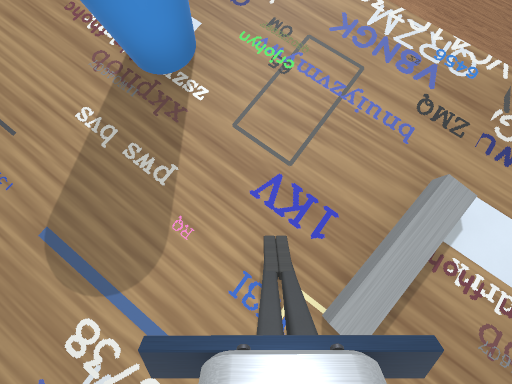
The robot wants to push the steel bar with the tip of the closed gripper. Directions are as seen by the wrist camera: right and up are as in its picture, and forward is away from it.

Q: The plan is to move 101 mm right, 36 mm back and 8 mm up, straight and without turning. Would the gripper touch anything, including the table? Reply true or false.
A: false
